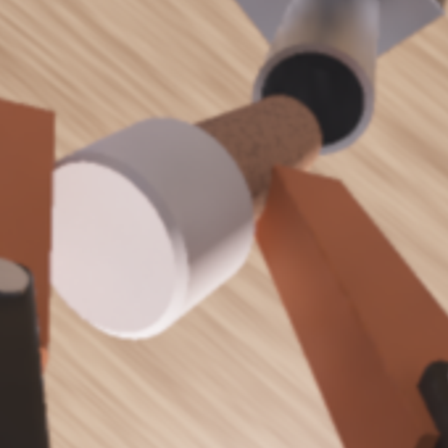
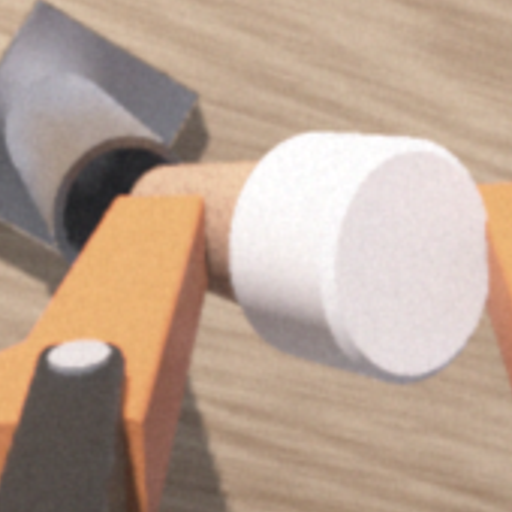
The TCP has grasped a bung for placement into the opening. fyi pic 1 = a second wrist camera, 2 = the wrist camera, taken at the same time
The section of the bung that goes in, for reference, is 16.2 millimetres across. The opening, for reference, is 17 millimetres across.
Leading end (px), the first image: (283, 134)
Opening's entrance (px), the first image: (311, 100)
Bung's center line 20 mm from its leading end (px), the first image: (217, 175)
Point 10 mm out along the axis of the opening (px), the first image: (306, 120)
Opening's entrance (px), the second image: (126, 211)
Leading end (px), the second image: (167, 218)
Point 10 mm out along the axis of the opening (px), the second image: (140, 228)
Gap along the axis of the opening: 14 mm
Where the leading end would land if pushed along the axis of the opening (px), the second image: (145, 194)
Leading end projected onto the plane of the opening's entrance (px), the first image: (292, 104)
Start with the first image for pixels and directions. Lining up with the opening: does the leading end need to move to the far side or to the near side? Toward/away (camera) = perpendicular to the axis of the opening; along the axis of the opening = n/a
Near side
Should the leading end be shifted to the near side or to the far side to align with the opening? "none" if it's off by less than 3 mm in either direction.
none
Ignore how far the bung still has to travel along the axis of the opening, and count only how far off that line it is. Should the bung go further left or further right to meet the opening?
right
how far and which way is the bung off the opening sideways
3 mm left
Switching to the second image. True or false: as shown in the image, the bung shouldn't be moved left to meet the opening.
False
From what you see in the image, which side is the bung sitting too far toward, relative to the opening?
The right
